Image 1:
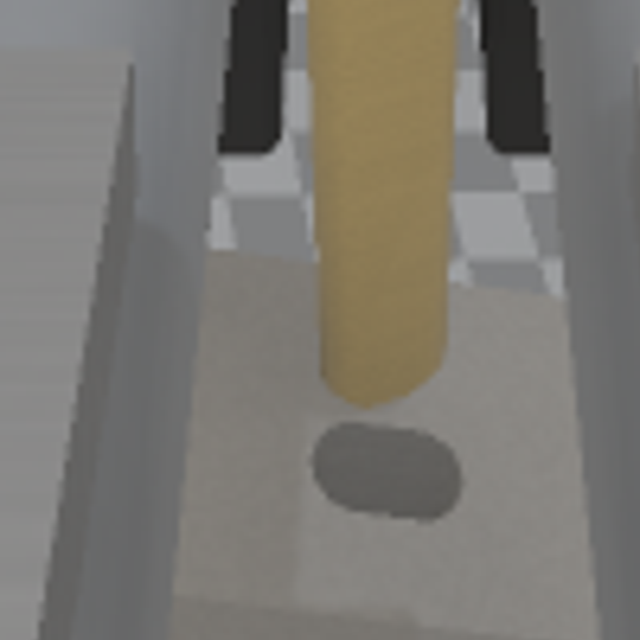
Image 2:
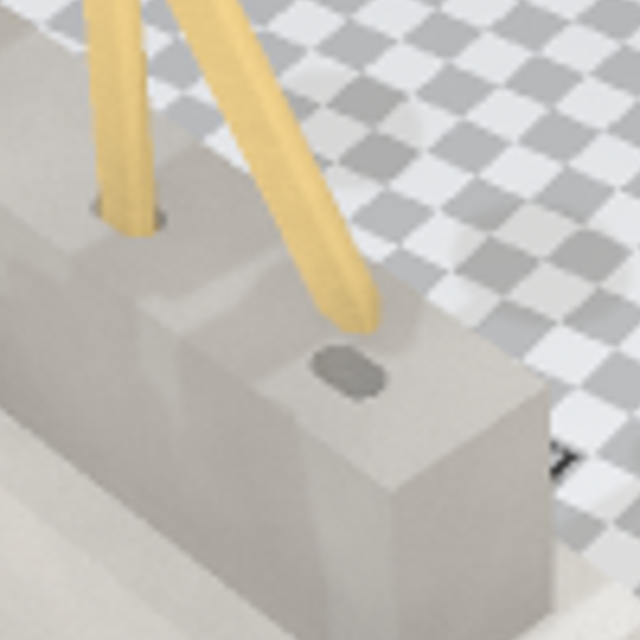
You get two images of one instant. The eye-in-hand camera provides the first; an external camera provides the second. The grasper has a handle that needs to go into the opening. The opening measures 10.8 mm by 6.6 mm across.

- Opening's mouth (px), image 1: (387, 470)
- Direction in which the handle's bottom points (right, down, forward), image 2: [0.35, 0.80, 0.49]
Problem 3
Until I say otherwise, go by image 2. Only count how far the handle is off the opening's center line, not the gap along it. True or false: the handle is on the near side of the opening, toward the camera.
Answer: False
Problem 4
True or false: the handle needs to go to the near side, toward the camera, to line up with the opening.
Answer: True
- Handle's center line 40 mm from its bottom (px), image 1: (383, 76)
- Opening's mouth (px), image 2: (349, 371)
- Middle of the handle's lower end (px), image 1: (383, 382)
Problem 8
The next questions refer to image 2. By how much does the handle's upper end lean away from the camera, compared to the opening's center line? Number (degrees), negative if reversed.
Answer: 2
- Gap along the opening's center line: 5 mm
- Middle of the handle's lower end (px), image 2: (360, 325)
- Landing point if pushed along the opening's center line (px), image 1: (368, 424)
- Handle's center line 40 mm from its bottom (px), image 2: (240, 78)
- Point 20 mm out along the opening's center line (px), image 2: (343, 245)
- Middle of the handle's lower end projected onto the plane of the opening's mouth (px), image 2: (361, 353)
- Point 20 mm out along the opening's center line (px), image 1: (458, 276)
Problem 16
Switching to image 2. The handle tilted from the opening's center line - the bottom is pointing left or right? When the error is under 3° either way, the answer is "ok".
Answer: Right
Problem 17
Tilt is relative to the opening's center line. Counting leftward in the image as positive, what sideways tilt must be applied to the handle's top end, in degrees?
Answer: -18°
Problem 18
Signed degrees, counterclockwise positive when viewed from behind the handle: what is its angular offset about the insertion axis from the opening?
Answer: +18
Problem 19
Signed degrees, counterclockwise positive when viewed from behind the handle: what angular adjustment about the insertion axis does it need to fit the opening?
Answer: -18
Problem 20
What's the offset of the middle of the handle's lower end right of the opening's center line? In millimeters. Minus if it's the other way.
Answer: 2
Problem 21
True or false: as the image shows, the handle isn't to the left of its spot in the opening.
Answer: True
